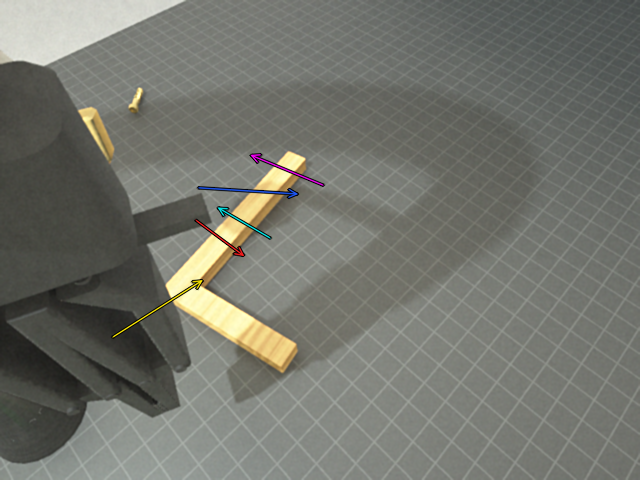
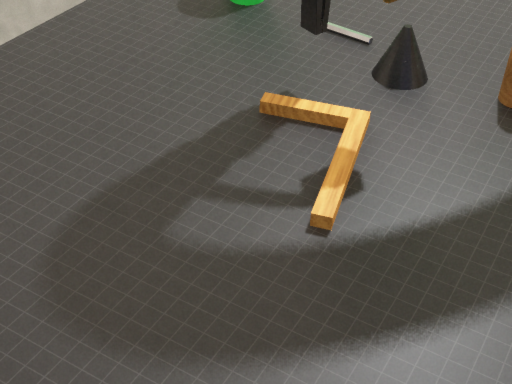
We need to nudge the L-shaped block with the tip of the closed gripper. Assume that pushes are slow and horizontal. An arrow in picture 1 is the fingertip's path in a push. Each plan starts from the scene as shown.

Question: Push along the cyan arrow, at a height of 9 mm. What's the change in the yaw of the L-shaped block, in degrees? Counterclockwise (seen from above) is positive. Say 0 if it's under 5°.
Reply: 23

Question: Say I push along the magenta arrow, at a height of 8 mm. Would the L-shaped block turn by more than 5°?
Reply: Yes
